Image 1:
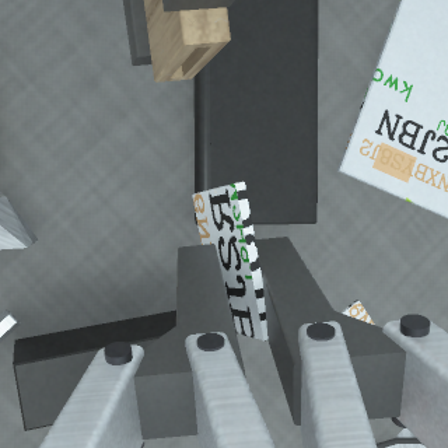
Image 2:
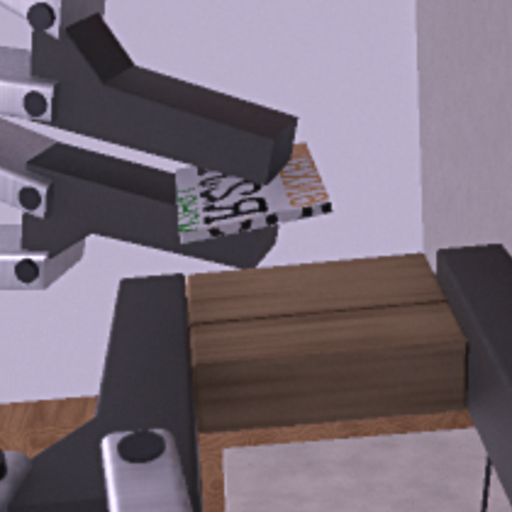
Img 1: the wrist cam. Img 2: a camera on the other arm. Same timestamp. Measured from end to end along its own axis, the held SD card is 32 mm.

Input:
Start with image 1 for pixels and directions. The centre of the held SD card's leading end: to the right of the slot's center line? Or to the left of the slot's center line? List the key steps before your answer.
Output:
Leading end at (216, 188), slot at (188, 63)
Gap along the axis ≈ 27.7 mm
Pushed straight in, it lands at (200, 57)
Its miss has a component of 11.8 px to the right
Scale that way ≈ 4.68 px/mm
Offset = 11.8 / 4.68 = 2.5 mm
So: right
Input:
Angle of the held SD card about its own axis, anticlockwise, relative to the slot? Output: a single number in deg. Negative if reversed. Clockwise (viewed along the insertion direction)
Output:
-7
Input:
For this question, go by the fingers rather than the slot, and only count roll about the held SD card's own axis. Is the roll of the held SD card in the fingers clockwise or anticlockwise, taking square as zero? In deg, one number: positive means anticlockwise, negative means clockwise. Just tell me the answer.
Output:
-19
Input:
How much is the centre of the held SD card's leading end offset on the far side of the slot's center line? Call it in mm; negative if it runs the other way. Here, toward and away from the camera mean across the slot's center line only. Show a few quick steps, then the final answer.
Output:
Image 1: leading end at (216, 188), slot at (188, 63)
Image 2: leading end at (255, 222), slot at (306, 294)
Let g be the gap along the axis, d the offset away from image 1's camera, and s the offset to the right in image 1
s ≈ 2.5 mm
In image 1 it looks 26.1 mm out along the axis: 0.97 g + 0.22 d = 26.1
In image 2 it looks -4.7 mm across the axis (right is positive): 0.89 d - 0.45 s = -4.7
Solving: g = 27.8 mm, d = -4.0 mm
So: -4.0
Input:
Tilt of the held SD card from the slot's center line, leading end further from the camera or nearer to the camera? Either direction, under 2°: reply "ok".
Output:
ok
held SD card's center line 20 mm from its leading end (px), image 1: (233, 279)
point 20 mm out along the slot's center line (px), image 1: (200, 155)
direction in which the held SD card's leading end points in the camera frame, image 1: [-0.19, -0.98, -0.07]
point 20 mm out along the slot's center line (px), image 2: (289, 232)
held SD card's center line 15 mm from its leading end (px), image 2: (248, 191)
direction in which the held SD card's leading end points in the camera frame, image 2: [0.01, 0.42, -0.91]
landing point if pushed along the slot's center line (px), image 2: (273, 306)
